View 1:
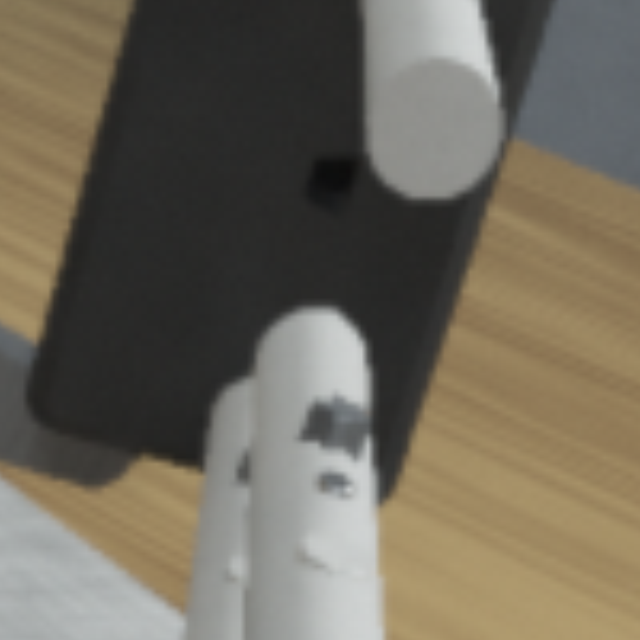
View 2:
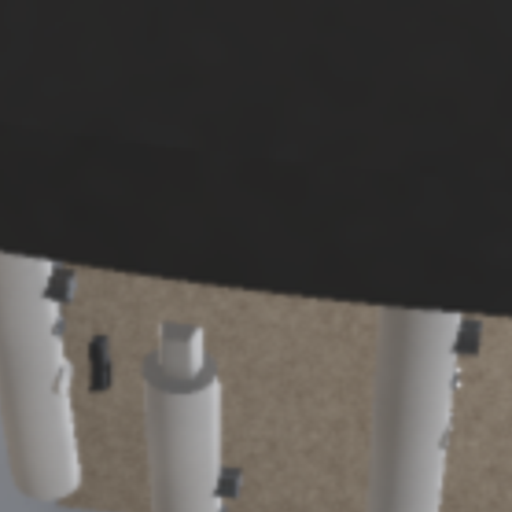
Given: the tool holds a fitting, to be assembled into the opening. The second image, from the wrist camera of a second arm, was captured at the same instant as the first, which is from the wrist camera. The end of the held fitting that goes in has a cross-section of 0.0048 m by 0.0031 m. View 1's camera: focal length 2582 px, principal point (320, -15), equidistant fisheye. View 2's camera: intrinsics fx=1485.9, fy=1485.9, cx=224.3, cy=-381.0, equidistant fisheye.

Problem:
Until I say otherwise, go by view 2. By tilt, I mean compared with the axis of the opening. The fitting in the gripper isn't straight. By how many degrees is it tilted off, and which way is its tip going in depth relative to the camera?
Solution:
2°, tip toward the camera
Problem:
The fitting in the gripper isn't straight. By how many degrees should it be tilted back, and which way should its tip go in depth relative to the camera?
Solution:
2°, tip away from the camera
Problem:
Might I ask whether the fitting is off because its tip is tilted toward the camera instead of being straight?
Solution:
Yes
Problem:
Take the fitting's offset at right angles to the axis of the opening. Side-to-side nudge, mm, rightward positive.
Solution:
4 mm
